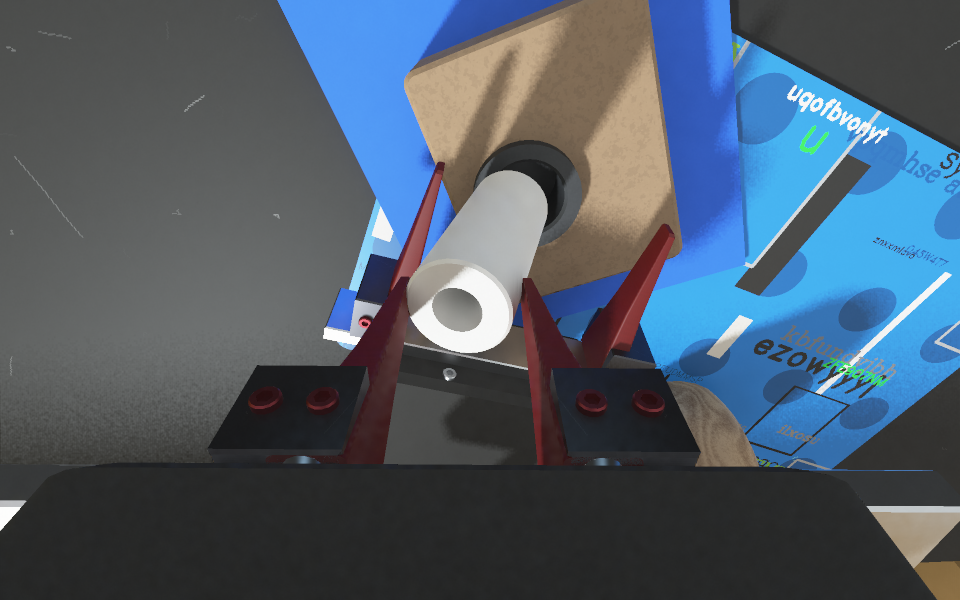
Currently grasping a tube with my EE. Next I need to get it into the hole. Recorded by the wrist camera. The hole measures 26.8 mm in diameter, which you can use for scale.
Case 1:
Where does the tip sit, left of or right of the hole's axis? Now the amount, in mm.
left, 7 mm
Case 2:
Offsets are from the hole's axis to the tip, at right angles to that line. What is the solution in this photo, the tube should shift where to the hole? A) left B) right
B
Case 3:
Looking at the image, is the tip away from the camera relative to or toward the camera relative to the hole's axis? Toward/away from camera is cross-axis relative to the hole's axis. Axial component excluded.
toward
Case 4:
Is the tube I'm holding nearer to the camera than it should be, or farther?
It's nearer than it should be.
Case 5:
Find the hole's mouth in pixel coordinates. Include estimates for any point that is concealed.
[527, 199]
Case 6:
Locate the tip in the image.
[509, 208]
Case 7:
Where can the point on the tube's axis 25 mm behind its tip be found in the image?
[493, 239]
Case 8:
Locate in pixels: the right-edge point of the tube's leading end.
[547, 203]
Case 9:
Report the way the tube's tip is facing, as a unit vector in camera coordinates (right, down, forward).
[0.24, -0.53, 0.81]
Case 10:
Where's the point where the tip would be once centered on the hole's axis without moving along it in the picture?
[529, 209]
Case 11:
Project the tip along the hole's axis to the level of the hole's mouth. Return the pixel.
[508, 198]
